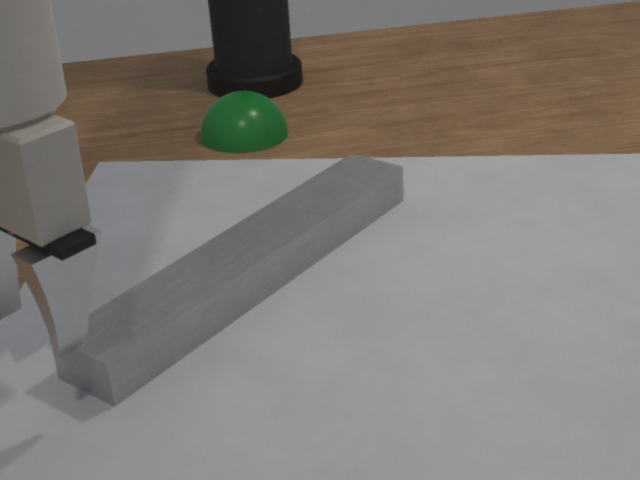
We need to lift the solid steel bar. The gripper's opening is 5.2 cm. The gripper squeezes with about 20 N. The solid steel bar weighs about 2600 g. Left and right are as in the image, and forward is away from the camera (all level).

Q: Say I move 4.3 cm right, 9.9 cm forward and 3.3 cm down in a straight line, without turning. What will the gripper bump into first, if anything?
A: The solid steel bar
